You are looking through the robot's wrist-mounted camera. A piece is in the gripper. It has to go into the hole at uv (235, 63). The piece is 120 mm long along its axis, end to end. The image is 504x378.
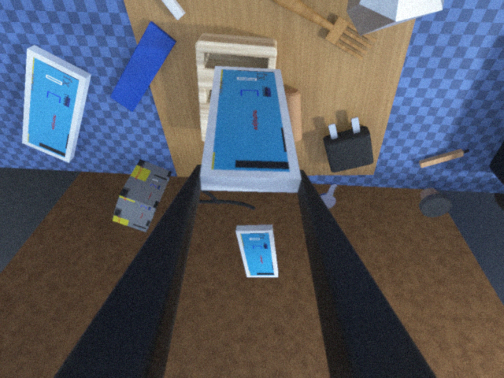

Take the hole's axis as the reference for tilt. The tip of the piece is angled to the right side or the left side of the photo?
It is angled to the left side.

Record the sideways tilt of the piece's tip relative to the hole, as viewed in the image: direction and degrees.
Left, 6°

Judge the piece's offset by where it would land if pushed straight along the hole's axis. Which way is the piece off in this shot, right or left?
It's off to the right.

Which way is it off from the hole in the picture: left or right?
Right

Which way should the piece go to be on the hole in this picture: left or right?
left

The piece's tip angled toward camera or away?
toward

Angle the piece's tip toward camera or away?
away

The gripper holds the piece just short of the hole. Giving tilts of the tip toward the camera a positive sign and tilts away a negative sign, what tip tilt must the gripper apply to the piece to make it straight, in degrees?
-4°
